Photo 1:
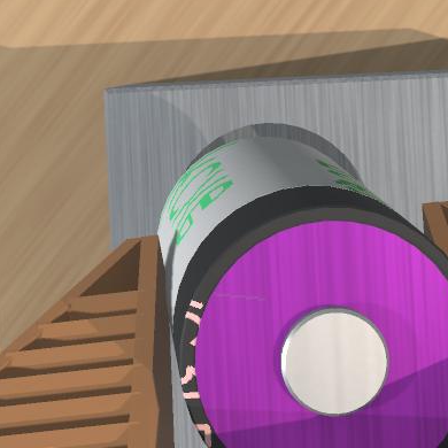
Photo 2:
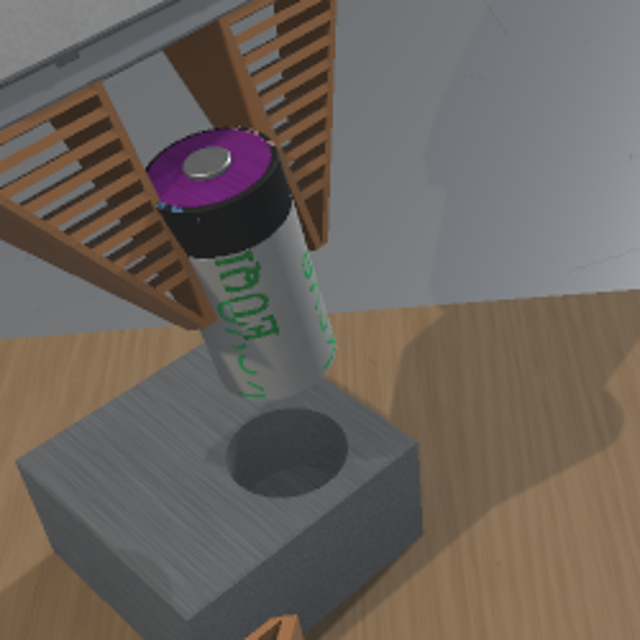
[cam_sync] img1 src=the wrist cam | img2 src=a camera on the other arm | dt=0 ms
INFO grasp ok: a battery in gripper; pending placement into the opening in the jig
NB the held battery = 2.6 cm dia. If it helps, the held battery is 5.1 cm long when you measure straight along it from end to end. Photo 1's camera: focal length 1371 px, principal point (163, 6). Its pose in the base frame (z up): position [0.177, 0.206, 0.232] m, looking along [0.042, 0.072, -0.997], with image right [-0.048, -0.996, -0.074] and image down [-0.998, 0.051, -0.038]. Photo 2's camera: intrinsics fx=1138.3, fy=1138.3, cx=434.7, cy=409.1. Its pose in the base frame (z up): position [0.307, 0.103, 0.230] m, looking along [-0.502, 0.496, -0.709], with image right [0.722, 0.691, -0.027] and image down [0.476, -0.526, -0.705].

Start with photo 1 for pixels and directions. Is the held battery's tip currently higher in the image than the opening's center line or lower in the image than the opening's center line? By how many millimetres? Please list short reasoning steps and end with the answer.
Tip at (264, 243), opening at (271, 223)
Gap along the axis ≈ 29.8 mm
Pushed straight in, it lands at (264, 215)
Its miss has a component of 8.3 px toward the top of the picture
Scale that way ≈ 7.06 px/mm
Offset = 8.3 / 7.06 = 1.2 mm
=> 1.2 mm higher
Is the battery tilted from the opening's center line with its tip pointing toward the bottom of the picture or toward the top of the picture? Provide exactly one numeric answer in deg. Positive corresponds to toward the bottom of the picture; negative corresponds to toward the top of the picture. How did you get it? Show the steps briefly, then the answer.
Tip at (264, 243)
50 mm back along its center line: (333, 358)
If it were straight, that would be at (264, 322)
The difference has a component of 36.1 px toward the bottom of the picture
At about 11.96 px/mm, that's 36.1 / 11.96 = 3.0 mm
Its back end leans asin(3.0 / 50) = 3° that way, so its tip points toward the top of the picture
=> -3
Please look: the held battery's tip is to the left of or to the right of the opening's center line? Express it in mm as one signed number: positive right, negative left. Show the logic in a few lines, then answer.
Tip at (264, 243), opening at (271, 223)
Gap along the axis ≈ 29.8 mm
Pushed straight in, it lands at (264, 215)
Its miss has a component of 6.7 px left
Scale that way ≈ 7.05 px/mm
Offset = 6.7 / 7.05 = 1.0 mm
=> -1.0
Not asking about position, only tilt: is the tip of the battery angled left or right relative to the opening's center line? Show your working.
Tip at (264, 243)
50 mm back along its center line: (333, 358)
If it were straight, that would be at (264, 322)
The difference has a component of 69.4 px right
At about 11.91 px/mm, that's 69.4 / 11.91 = 5.8 mm
Its back end leans asin(5.8 / 50) = 7° that way, so its tip points left
=> Left
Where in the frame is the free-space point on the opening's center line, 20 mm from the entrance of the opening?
(271, 242)
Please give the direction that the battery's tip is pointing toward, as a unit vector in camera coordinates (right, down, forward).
[-0.04, -0.02, 1.00]
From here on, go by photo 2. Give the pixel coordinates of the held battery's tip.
(277, 357)
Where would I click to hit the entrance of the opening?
(287, 451)
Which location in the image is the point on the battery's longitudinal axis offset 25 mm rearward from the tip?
(245, 269)
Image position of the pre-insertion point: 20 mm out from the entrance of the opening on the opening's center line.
(276, 390)
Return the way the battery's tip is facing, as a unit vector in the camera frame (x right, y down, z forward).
[0.15, 0.67, 0.73]
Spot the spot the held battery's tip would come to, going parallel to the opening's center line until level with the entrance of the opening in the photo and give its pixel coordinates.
(293, 451)
